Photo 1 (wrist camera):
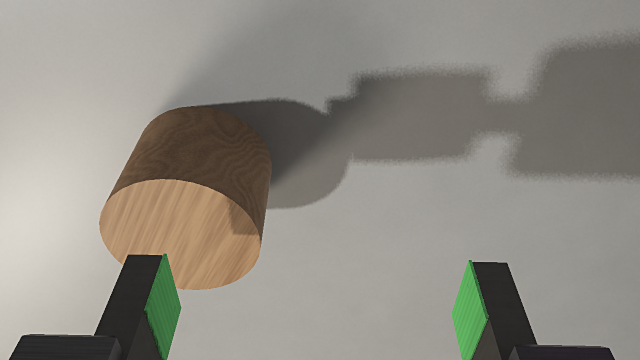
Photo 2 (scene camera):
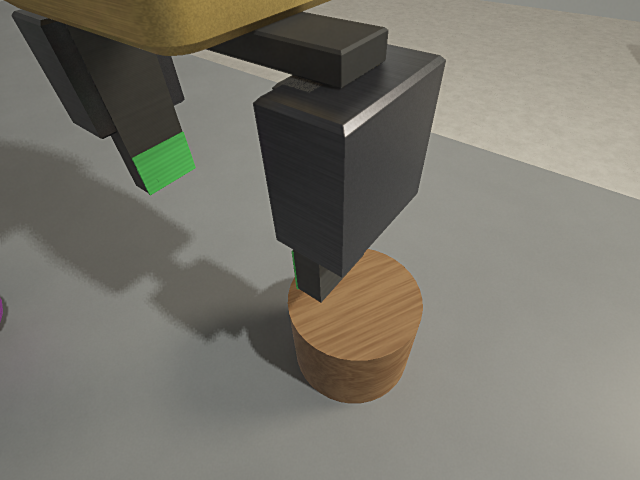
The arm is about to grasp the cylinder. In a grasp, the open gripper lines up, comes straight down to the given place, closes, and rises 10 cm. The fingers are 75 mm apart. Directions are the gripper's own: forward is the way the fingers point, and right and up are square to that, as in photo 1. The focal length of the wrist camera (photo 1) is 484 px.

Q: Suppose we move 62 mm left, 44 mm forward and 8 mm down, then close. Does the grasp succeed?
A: No.

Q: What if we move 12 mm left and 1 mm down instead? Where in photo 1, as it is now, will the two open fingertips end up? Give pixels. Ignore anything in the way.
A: (128, 282) and (412, 288)

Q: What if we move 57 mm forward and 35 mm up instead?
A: (200, 62) and (443, 67)

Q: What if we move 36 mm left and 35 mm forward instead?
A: (90, 191) and (325, 196)

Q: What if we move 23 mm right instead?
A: (260, 283) and (545, 289)
